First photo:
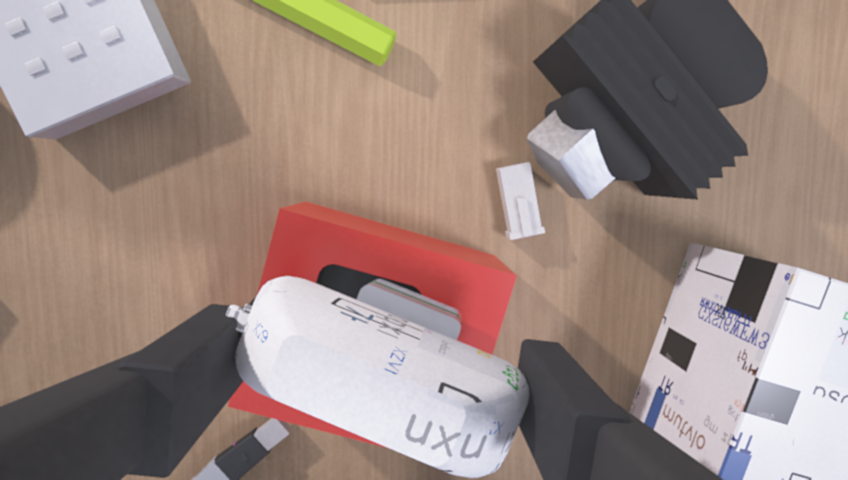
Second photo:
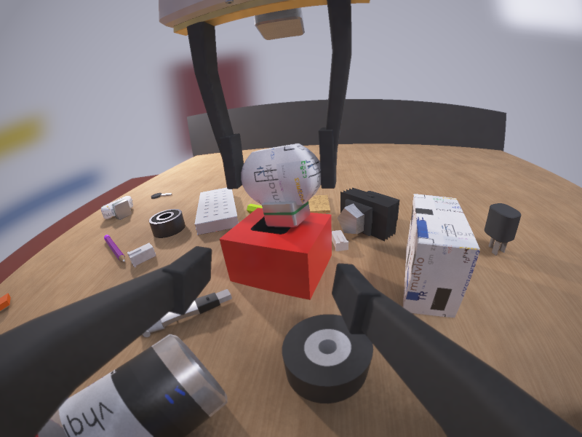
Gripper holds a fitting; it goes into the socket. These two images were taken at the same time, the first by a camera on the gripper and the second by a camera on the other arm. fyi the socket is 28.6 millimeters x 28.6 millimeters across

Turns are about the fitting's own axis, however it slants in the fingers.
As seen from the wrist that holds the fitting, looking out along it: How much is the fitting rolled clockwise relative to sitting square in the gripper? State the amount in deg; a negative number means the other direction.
+14.4
